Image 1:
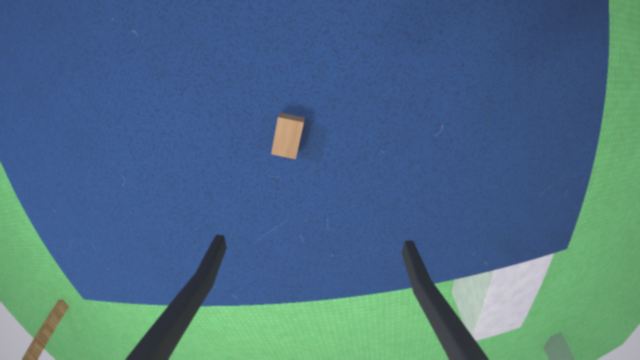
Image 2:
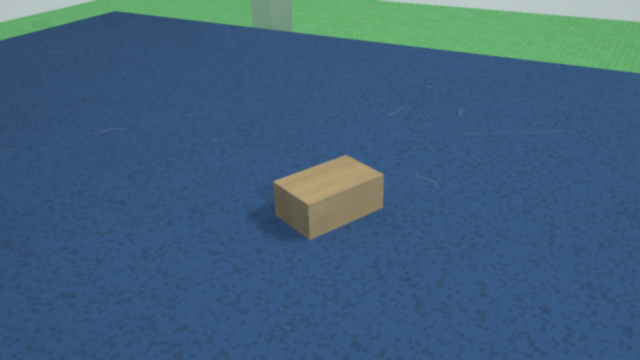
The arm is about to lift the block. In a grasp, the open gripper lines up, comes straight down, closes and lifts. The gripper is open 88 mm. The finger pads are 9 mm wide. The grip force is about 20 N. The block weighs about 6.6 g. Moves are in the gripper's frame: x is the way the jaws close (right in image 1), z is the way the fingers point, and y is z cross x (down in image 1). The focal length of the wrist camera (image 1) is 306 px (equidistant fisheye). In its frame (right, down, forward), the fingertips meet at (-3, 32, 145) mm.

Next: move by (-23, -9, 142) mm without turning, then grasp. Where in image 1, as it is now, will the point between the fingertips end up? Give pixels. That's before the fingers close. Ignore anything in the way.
(292, 128)

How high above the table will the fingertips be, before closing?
5 mm

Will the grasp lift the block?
Yes
